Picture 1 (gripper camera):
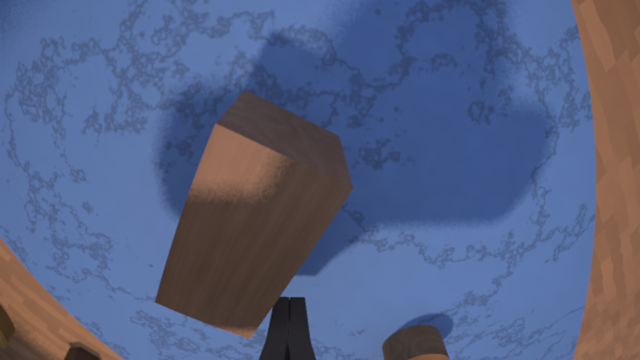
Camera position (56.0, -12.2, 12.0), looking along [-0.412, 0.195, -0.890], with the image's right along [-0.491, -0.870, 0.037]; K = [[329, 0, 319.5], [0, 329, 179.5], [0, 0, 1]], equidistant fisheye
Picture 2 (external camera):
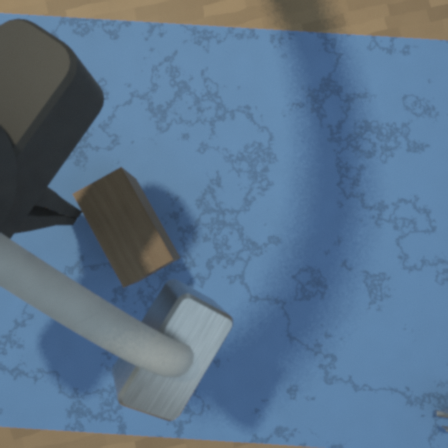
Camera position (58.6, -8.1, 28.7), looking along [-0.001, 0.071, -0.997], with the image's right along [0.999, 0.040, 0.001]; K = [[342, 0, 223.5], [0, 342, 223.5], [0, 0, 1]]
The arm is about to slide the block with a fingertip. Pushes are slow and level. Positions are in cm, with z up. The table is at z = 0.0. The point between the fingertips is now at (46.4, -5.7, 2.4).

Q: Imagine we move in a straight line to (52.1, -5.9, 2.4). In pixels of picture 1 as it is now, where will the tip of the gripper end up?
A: (209, 218)

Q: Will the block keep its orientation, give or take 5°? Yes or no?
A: No
